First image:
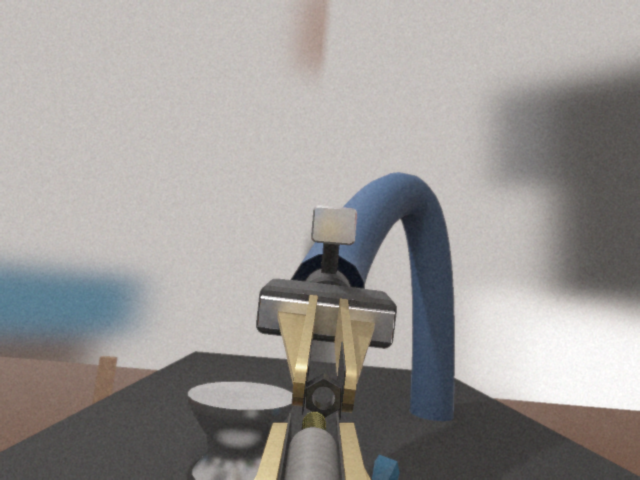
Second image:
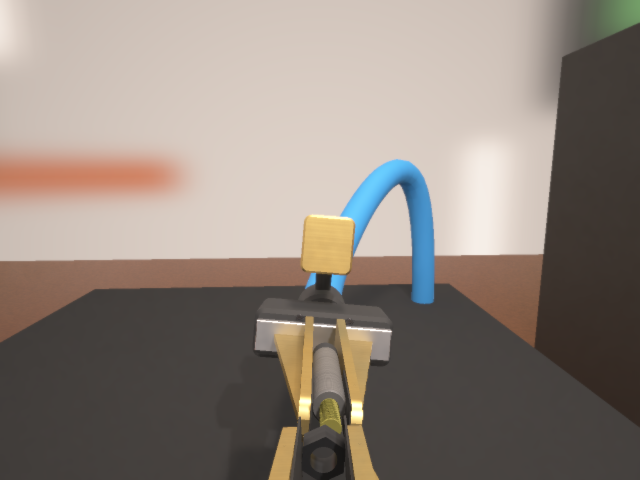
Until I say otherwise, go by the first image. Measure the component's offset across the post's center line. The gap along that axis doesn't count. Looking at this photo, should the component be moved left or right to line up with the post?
It should be moved left.

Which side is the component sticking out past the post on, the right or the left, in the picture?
right

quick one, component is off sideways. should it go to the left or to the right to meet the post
to the left

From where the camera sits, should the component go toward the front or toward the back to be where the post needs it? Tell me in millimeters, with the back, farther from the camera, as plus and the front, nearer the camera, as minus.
+2 mm

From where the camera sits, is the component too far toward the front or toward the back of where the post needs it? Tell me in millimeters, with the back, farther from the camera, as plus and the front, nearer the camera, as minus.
-2 mm
